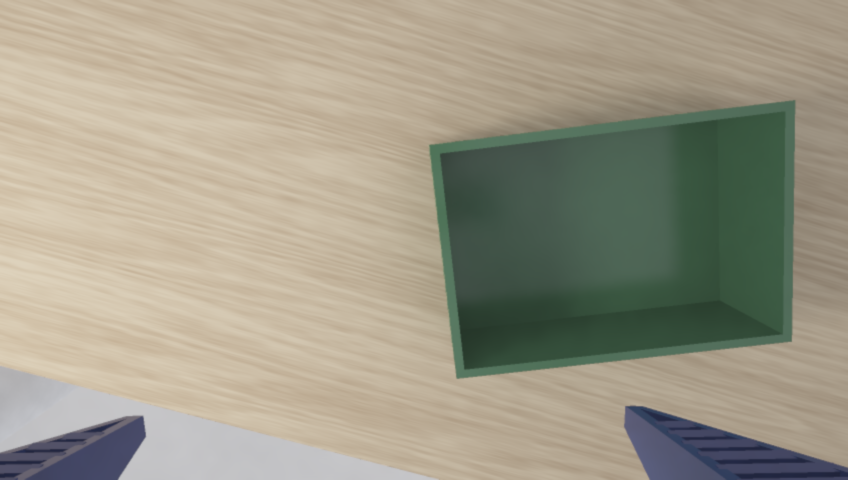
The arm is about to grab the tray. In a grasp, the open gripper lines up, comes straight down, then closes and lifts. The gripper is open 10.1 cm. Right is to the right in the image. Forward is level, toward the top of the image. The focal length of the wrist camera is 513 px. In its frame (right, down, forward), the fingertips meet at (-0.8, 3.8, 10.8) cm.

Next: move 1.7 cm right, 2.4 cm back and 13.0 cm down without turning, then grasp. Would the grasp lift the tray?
Yes.

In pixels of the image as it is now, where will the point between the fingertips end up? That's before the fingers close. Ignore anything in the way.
(444, 320)
